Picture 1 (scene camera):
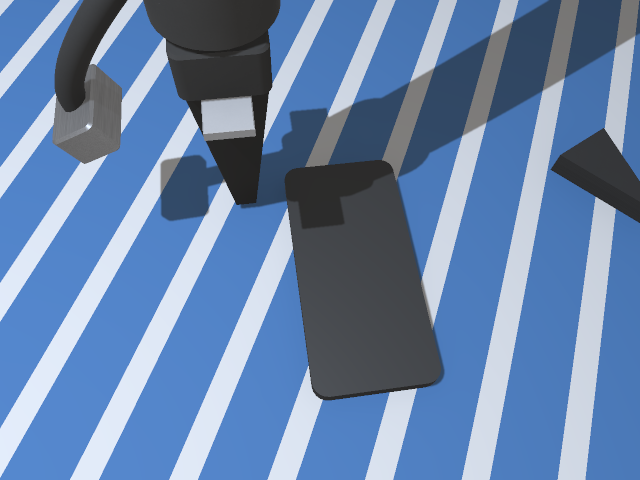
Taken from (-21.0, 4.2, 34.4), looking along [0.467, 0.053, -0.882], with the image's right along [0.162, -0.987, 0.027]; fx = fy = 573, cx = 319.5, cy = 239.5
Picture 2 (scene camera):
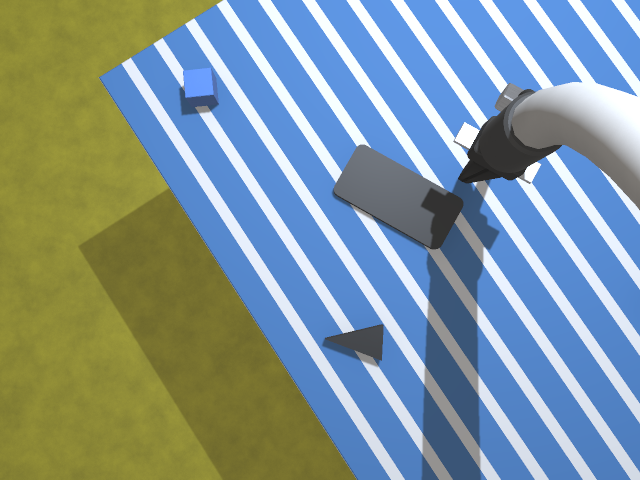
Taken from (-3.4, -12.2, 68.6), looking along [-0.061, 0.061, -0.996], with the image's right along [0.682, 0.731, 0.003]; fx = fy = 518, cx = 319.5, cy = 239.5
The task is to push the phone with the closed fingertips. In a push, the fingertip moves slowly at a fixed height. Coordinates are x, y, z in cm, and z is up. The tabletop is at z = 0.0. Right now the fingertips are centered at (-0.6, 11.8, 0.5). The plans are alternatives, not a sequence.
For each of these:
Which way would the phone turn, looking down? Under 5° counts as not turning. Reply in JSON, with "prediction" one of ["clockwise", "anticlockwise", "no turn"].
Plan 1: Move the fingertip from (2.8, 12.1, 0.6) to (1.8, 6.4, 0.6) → {"prediction": "clockwise"}
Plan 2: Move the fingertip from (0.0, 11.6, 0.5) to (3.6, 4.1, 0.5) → {"prediction": "clockwise"}
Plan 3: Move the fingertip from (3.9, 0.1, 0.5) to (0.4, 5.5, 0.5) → {"prediction": "anticlockwise"}
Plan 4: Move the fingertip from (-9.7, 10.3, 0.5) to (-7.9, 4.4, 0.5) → {"prediction": "anticlockwise"}
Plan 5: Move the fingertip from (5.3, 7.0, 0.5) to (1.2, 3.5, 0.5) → {"prediction": "clockwise"}
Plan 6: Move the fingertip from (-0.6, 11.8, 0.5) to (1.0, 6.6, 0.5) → {"prediction": "clockwise"}
